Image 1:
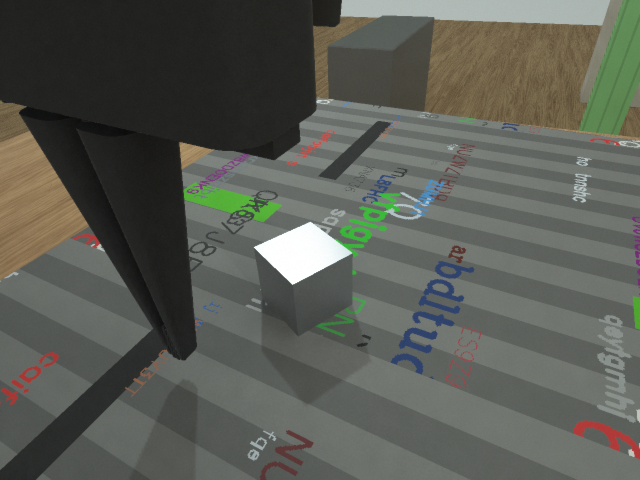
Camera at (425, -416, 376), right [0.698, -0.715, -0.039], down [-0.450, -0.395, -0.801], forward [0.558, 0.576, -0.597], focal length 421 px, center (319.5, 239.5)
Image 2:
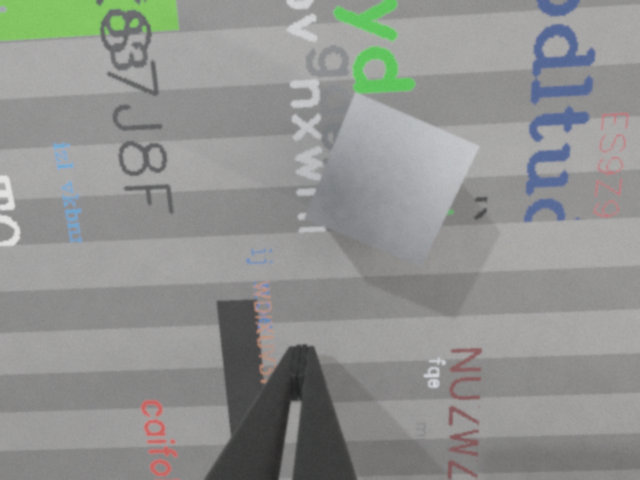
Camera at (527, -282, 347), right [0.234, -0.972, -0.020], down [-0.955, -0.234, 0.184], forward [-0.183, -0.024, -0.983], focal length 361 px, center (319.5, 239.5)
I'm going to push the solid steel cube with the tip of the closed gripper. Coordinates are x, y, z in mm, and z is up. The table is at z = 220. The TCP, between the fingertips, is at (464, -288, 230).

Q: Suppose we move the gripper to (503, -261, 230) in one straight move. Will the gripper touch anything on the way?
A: No.

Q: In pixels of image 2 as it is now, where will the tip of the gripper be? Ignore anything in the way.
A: (249, 229)

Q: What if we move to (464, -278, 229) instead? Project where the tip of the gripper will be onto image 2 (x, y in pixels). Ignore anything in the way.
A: (274, 346)
